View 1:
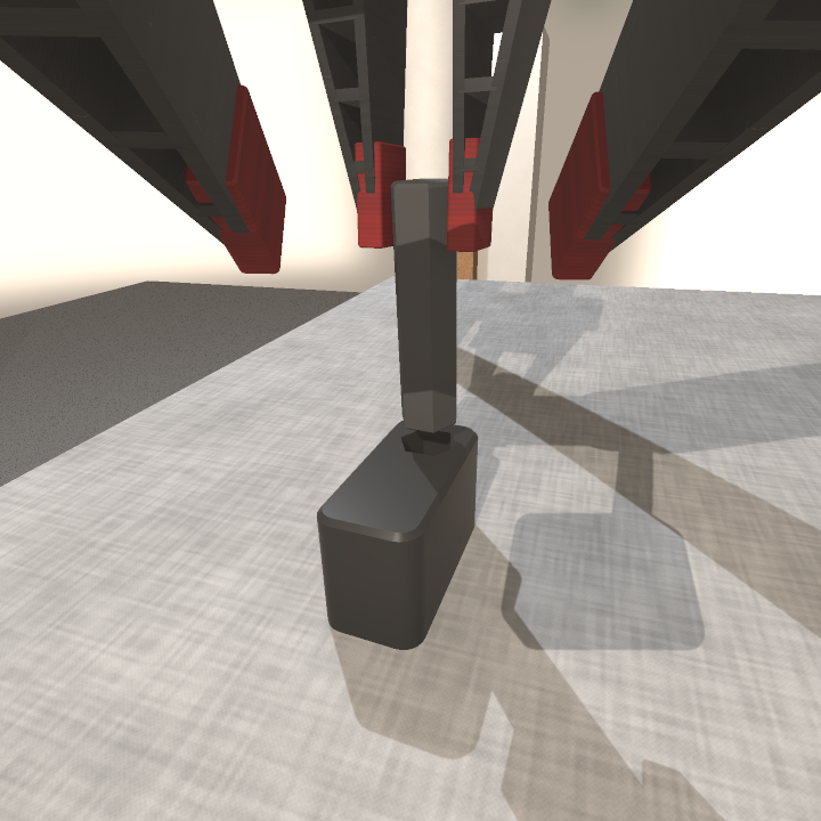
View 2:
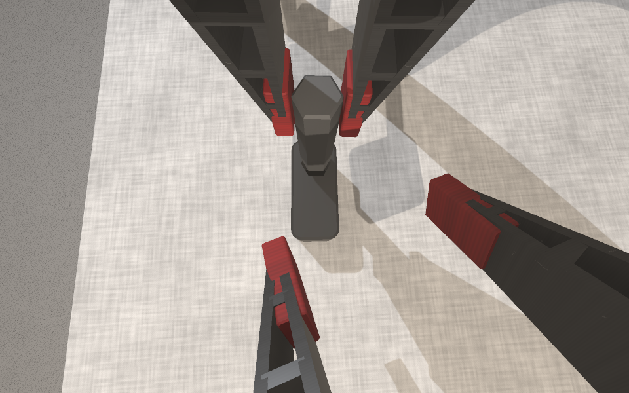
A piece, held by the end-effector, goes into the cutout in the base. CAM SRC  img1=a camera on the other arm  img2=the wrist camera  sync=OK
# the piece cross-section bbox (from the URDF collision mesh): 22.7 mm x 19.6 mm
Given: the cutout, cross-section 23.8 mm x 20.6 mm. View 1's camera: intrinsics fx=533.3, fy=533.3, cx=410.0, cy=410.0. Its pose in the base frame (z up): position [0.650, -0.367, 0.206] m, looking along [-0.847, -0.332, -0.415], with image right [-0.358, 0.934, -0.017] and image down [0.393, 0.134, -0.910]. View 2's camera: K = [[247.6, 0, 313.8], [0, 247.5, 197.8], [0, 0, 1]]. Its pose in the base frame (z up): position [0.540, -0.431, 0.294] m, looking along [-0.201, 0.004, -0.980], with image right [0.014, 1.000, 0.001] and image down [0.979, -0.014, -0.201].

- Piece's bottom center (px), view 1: (428, 420)
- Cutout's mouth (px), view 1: (428, 441)
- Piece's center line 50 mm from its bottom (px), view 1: (425, 294)
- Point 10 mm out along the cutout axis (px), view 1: (428, 418)
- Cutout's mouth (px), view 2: (315, 163)
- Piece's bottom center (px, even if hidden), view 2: (315, 158)
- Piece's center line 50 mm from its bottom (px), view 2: (316, 131)
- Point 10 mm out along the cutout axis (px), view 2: (315, 158)
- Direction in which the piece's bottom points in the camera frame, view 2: [0.00, 0.14, 0.99]
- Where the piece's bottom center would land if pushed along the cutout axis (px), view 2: (315, 162)
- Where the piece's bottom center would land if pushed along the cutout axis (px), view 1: (428, 441)
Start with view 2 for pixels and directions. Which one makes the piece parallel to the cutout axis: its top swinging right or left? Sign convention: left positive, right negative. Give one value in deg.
0.1
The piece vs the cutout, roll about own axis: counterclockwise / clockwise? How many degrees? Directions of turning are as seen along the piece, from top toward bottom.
Clockwise, 2.0°
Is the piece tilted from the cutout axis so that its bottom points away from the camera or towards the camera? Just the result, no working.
Away
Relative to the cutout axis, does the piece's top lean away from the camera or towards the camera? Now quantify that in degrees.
Towards, 3.3°
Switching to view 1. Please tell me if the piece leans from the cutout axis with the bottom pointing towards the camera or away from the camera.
Away
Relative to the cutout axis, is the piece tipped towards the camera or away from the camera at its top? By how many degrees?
Towards, 3.2°
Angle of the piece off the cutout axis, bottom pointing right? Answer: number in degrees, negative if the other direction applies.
1.1
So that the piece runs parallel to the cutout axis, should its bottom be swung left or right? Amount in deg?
Left, 1.1°
